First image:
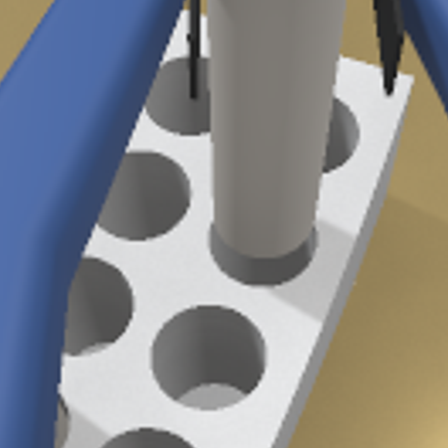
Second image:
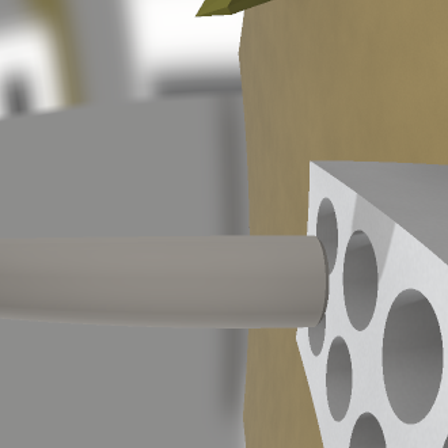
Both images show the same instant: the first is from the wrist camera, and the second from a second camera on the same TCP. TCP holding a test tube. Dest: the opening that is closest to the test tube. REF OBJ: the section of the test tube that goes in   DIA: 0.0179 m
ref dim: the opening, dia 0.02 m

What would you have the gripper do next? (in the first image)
It's lined up and straight, so guide it straight in.
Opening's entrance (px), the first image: [262, 238]
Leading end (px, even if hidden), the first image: [264, 215]
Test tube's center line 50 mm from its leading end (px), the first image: [273, 46]
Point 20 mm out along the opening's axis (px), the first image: [265, 186]
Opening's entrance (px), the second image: [358, 280]
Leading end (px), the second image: [317, 281]
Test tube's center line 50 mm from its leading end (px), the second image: [71, 280]
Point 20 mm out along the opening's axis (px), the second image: [263, 282]
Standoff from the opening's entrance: 8.8 mm
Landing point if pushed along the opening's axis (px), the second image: [358, 280]
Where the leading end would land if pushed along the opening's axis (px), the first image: [263, 237]
